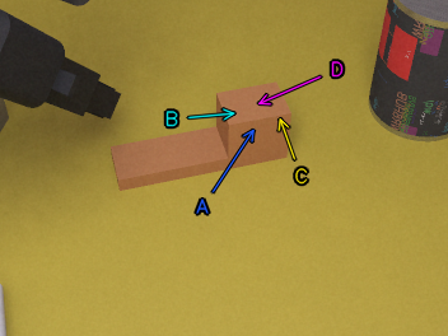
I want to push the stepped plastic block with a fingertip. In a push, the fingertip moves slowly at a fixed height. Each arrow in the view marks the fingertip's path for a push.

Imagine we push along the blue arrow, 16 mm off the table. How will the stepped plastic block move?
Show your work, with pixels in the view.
The push goes from (213, 191) to (253, 130).
In the view, it goes mostly up.
The center of mass is at (225, 136).
The push's line passes right of the center of mass.
Pushing up, right of the center of mass, turns it counterclockwise.
Answer: It slides, and turns counterclockwise by about 25° (seen from above).
